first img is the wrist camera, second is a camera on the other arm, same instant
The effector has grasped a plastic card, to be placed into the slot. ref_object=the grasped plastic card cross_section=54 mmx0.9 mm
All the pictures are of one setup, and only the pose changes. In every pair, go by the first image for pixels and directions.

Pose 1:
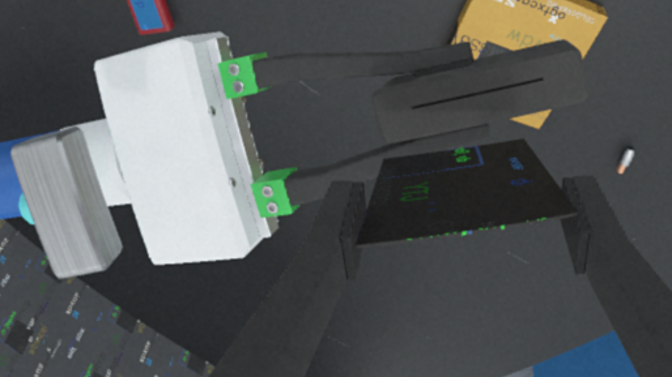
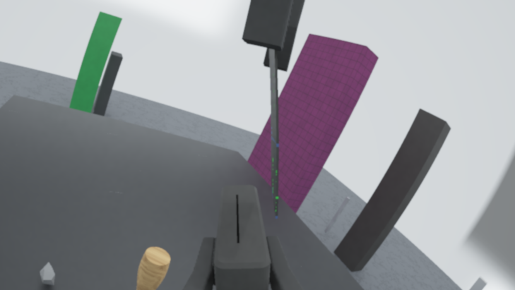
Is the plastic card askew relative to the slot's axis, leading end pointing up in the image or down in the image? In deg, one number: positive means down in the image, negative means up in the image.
2

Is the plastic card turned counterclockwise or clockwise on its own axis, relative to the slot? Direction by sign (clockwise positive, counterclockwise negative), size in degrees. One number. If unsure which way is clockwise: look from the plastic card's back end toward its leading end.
5

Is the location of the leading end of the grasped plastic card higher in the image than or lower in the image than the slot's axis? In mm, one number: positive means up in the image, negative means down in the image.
-19.5

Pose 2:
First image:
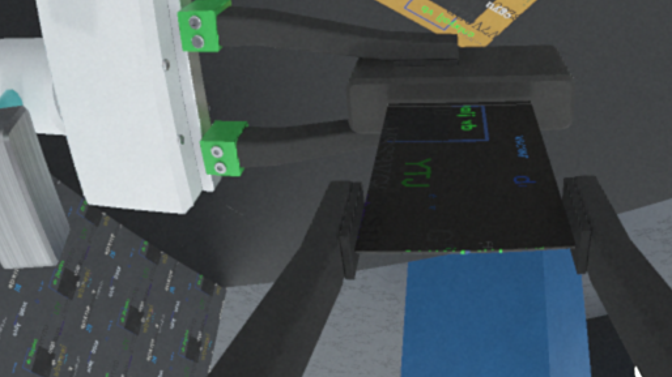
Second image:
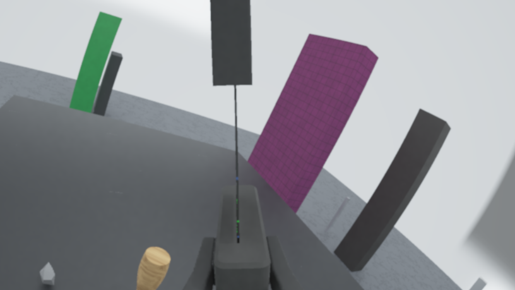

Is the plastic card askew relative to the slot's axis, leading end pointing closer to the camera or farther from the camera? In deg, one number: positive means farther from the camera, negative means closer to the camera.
0

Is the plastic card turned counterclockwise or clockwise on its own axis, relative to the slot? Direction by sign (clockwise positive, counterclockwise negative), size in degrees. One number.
0

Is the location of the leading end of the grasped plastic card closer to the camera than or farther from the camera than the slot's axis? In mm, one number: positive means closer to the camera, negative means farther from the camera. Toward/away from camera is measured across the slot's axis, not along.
0.0

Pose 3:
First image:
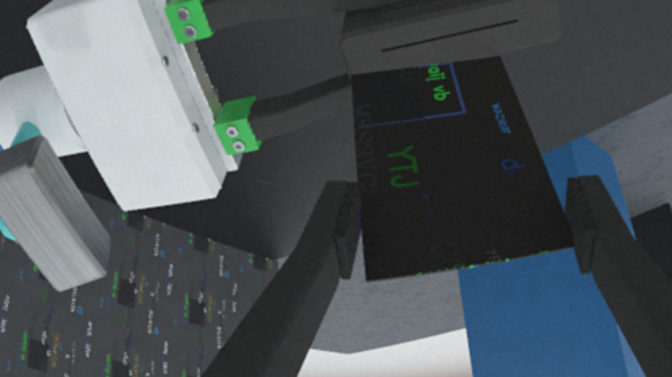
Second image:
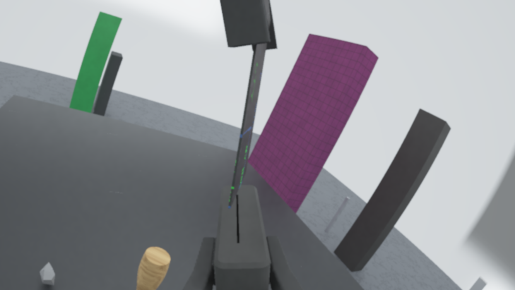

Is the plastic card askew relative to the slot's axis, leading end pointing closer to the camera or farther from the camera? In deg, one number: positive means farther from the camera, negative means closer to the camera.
-10

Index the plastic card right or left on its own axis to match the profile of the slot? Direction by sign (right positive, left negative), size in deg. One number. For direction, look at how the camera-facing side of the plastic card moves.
-9

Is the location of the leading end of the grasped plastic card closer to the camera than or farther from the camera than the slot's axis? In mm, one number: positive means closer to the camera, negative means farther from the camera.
-1.7

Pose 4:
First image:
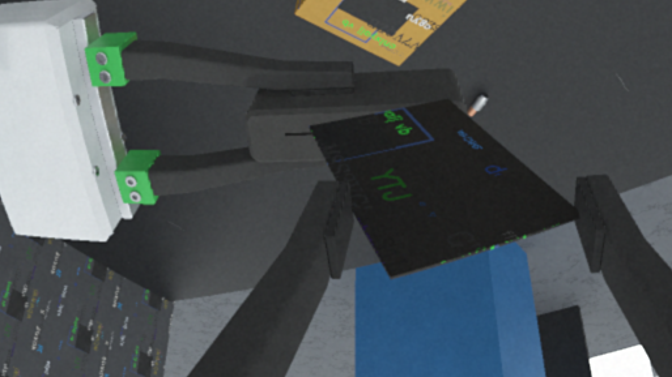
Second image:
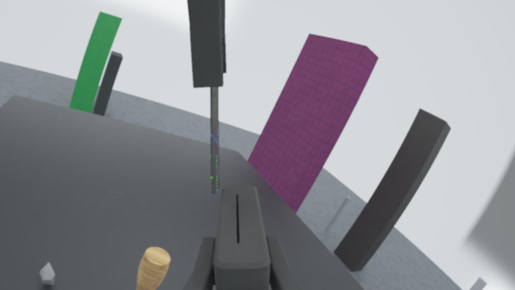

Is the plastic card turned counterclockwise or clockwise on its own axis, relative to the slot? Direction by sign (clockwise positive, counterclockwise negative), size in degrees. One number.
0

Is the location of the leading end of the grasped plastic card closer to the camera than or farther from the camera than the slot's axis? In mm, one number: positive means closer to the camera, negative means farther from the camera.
13.1

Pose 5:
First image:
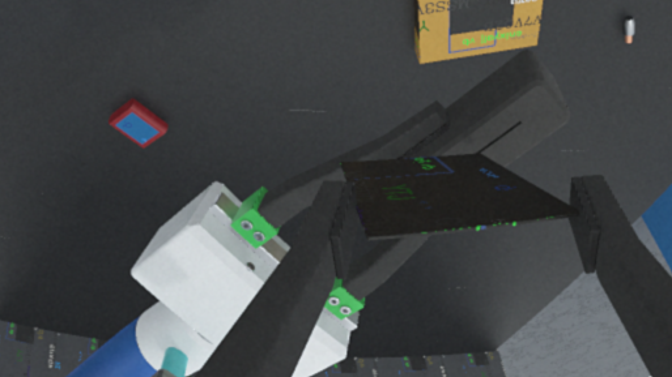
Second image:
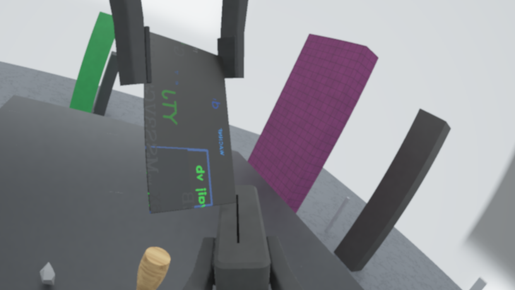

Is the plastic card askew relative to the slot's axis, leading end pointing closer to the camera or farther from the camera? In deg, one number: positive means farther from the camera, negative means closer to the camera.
19

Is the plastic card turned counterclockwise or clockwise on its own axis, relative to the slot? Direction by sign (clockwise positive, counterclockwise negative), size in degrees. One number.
41

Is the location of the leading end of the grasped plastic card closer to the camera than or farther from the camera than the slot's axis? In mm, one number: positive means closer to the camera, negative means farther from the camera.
6.1
